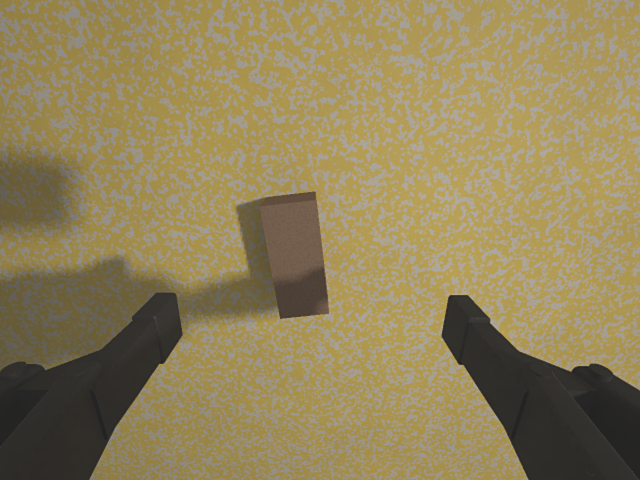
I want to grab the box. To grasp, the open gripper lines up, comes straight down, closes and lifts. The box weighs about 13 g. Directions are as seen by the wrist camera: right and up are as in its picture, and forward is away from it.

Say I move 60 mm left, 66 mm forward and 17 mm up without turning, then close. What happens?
A finger hits the box on the way in.

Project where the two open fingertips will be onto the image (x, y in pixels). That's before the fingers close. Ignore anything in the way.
[130, 258] and [299, 259]
